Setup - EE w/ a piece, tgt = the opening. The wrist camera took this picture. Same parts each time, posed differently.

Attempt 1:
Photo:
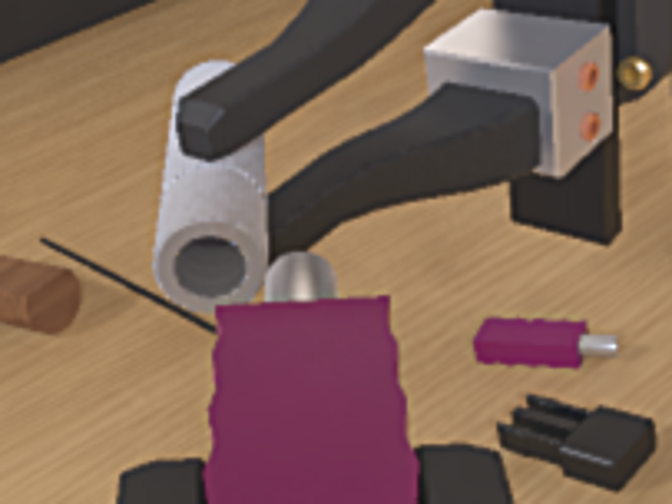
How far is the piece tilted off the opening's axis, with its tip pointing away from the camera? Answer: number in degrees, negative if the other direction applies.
2
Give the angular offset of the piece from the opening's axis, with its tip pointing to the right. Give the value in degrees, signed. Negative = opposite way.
1
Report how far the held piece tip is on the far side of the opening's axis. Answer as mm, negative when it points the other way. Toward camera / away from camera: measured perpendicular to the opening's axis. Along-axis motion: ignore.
-4

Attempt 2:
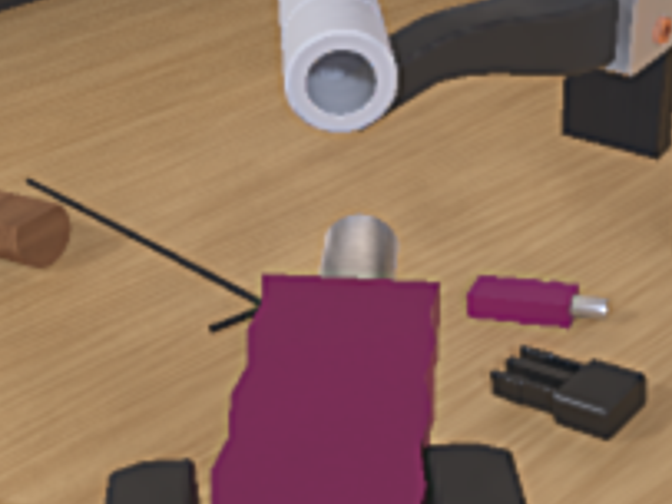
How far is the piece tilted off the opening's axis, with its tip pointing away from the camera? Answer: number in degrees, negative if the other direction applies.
-6
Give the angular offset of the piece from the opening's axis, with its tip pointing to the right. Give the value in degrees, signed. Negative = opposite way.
11
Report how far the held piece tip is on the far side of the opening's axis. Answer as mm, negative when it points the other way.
7

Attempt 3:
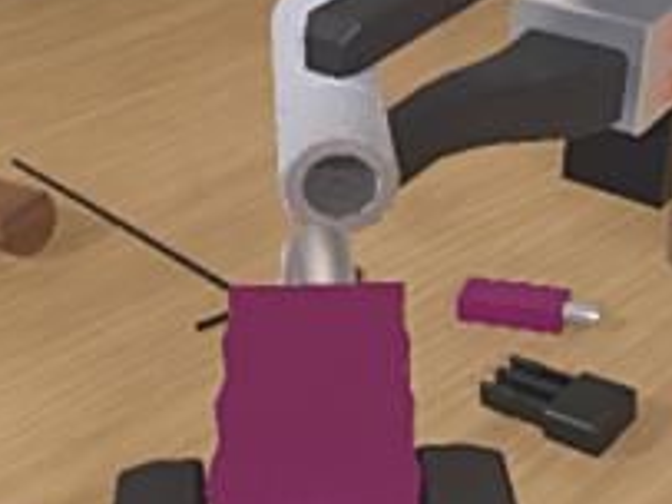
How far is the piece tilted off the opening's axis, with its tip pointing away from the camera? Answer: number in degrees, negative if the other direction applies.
-2
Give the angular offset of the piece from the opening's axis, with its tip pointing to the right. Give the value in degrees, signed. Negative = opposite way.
3
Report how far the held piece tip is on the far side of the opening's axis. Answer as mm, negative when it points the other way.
2
